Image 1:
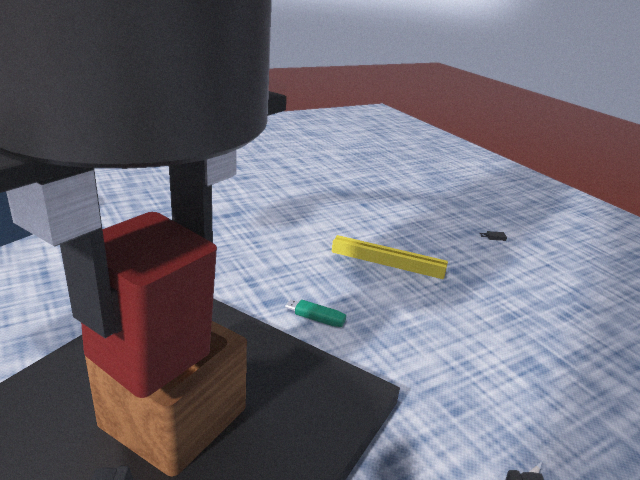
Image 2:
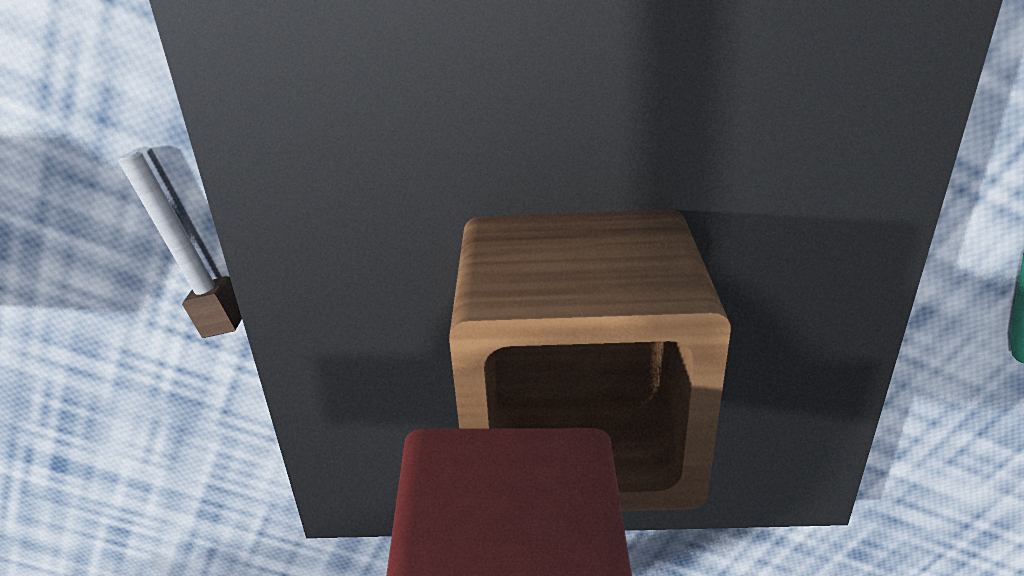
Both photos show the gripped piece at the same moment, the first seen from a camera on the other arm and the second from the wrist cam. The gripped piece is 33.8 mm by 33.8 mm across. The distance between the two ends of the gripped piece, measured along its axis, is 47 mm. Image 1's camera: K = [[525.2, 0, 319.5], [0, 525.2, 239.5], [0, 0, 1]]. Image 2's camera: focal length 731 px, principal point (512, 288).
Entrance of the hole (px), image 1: (168, 347)
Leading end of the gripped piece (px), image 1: (148, 351)
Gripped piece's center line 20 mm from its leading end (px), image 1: (148, 309)
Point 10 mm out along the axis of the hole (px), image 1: (167, 328)
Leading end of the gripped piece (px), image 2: (507, 494)
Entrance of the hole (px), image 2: (587, 423)
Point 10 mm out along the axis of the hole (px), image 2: (592, 463)
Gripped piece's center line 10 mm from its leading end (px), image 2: (507, 544)
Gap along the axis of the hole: 11 mm
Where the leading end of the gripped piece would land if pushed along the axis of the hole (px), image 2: (508, 448)
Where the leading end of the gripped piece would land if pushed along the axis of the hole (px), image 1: (150, 373)
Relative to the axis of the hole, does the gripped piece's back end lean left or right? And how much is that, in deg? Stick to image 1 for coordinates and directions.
4° right
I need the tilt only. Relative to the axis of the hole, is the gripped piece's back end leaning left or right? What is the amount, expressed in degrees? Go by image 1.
4° right
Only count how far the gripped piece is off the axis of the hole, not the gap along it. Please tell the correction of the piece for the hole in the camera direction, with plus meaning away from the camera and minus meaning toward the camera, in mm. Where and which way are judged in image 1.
+14 mm
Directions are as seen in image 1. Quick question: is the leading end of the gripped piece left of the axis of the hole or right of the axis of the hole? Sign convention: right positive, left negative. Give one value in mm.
-8
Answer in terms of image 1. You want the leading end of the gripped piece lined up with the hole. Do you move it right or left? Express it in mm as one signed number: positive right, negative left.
8
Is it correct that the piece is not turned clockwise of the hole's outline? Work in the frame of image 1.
No
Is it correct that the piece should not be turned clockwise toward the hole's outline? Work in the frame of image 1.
Yes
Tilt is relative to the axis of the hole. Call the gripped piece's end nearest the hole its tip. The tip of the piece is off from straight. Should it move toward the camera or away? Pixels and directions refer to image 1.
toward
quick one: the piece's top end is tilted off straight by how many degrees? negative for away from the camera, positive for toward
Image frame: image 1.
+3°
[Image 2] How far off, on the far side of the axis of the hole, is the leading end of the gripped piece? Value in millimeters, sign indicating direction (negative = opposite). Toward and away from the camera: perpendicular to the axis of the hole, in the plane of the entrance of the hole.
5
